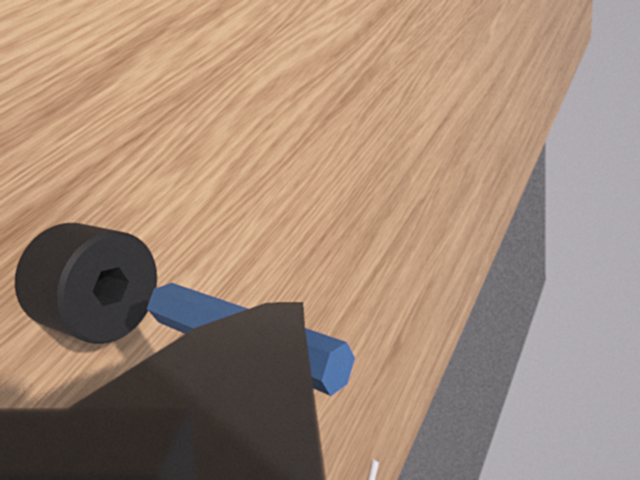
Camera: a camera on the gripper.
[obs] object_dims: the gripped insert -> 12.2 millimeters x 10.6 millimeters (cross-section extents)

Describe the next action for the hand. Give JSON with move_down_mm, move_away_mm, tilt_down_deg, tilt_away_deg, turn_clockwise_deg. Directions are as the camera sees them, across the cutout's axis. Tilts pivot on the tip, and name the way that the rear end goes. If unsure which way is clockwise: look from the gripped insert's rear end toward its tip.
{"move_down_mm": 0.0, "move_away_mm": -0.2, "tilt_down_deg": -3, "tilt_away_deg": 5, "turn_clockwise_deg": 5}
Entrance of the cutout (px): [111, 286]
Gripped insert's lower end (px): [165, 302]
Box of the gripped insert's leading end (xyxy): [147, 283, 181, 321]
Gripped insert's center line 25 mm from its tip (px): [221, 324]
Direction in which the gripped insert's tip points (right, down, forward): [-0.78, -0.16, 0.61]
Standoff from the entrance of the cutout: 24.9 mm
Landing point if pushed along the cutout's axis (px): [111, 286]
